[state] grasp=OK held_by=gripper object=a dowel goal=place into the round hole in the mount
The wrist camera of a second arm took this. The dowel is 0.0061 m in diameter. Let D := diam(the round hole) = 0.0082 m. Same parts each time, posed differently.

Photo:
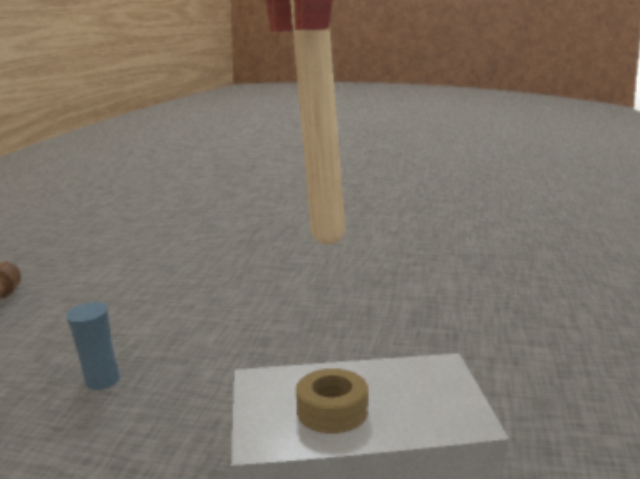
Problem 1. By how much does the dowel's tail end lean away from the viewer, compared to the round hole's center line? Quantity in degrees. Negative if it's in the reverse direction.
7
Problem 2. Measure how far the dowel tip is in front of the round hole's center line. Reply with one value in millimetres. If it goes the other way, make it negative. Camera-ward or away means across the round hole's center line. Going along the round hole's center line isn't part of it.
-1.9
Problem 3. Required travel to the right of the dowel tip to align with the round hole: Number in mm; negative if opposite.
0.0
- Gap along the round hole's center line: 29.3 mm

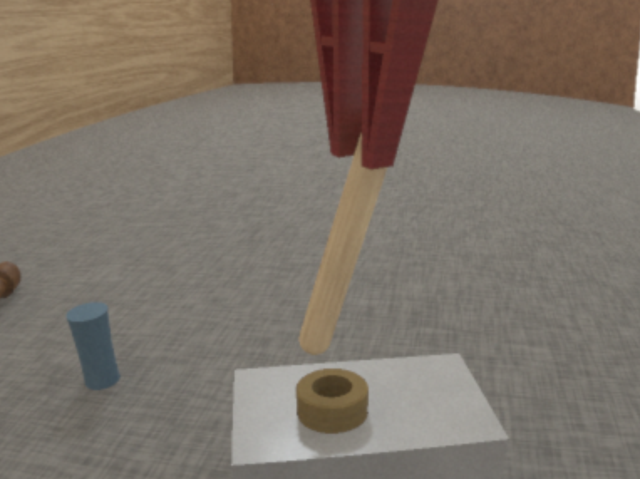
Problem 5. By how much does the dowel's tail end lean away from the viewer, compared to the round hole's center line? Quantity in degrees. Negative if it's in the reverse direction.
2
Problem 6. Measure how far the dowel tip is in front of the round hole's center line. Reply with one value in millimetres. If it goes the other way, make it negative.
-0.6
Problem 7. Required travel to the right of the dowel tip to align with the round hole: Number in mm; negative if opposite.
4.0
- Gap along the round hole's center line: 7.5 mm

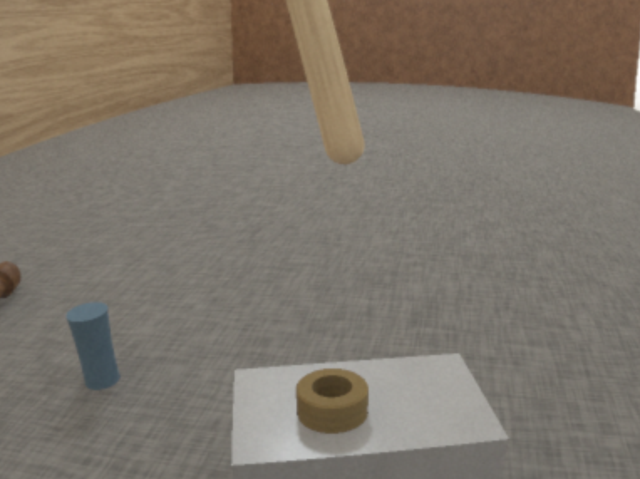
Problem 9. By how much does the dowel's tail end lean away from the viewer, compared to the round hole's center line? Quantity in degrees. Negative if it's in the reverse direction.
14
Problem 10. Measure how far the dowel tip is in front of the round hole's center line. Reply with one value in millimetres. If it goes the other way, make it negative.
8.9
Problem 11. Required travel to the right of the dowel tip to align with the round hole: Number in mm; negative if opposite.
-3.3
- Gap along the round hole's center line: 46.3 mm

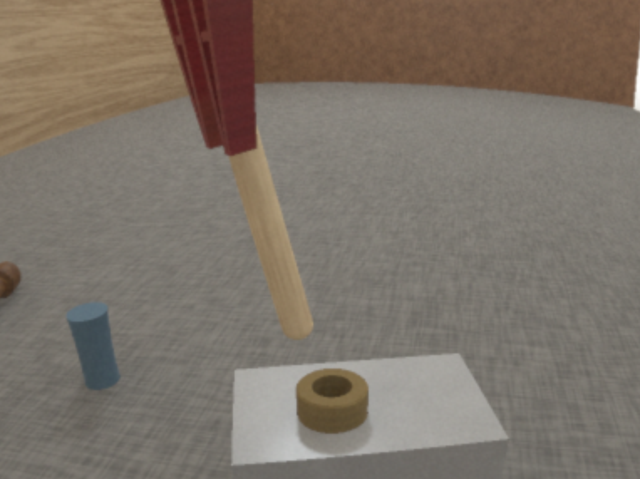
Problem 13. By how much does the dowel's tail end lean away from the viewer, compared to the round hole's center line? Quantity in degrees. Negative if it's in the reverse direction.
1
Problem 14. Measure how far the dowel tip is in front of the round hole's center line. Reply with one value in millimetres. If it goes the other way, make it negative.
-1.3
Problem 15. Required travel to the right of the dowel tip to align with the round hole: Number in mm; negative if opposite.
5.7
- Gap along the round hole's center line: 10.5 mm

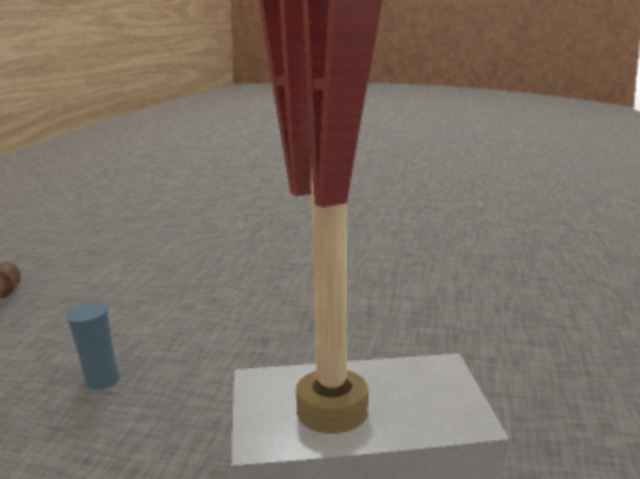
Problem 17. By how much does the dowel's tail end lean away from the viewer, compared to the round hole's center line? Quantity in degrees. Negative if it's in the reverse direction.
0
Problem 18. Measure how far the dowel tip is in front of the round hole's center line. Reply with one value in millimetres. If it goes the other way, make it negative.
0.0
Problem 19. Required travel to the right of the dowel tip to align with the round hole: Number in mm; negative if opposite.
0.0
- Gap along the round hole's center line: 0.2 mm

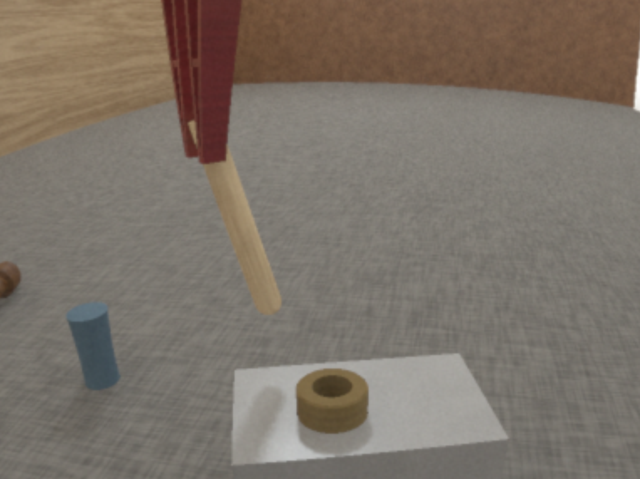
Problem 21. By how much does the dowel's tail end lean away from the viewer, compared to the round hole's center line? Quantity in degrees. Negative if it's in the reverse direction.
-2
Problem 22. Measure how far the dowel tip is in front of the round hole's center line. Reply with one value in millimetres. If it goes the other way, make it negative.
-23.0
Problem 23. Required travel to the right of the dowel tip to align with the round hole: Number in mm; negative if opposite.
12.0
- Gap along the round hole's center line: 5.8 mm

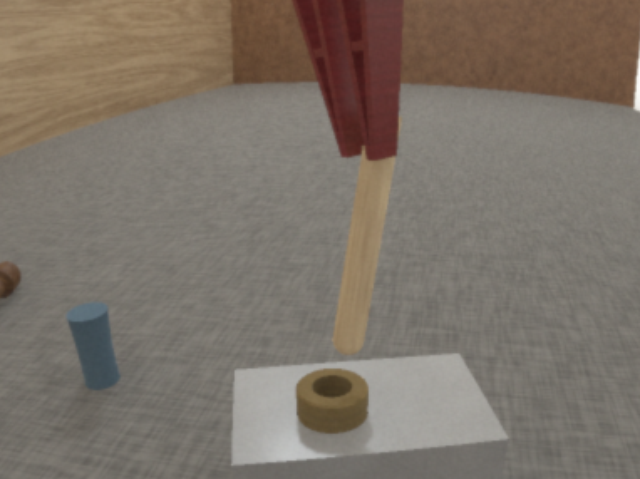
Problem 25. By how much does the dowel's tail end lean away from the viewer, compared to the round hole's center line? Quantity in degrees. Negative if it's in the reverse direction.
9
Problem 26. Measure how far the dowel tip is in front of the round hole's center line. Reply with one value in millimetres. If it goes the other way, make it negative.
-1.8
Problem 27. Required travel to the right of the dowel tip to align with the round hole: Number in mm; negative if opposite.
-2.9
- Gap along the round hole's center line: 6.4 mm

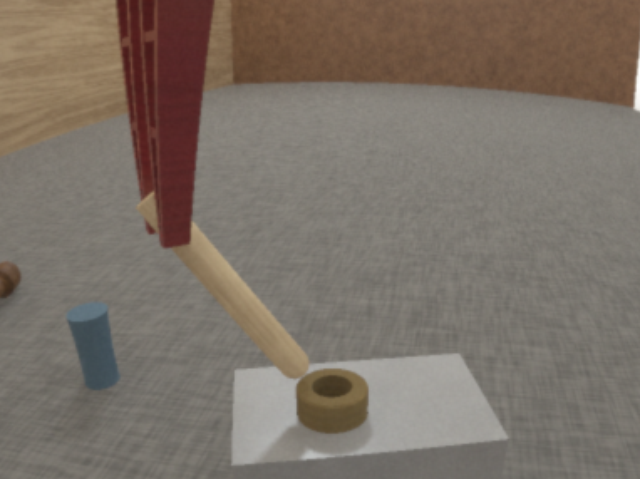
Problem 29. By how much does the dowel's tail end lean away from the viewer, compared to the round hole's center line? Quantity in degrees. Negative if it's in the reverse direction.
-3
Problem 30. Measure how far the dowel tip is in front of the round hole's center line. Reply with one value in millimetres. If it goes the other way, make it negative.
-3.0
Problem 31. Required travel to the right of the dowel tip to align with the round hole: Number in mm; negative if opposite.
5.8
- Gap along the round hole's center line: 1.3 mm
